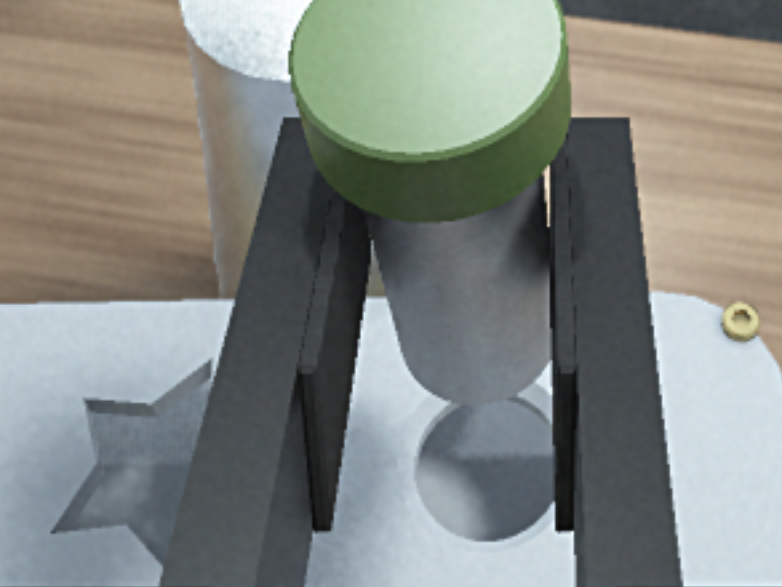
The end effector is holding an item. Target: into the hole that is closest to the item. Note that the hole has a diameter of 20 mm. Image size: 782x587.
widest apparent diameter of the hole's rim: 153 px
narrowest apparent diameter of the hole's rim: 147 px
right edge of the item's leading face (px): (557, 313)
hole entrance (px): (487, 457)
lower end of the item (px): (478, 327)
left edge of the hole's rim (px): (413, 468)

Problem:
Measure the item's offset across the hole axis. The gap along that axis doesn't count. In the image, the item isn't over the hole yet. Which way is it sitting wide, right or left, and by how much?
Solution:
Right, 0.9 mm

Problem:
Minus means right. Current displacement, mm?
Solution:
-0.9 mm
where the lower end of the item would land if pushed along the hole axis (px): (494, 457)
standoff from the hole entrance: 35.1 mm
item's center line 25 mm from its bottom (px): (457, 206)

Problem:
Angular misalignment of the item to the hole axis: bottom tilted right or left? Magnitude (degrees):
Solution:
2° right

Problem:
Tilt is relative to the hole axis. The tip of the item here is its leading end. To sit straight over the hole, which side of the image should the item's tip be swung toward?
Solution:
Left
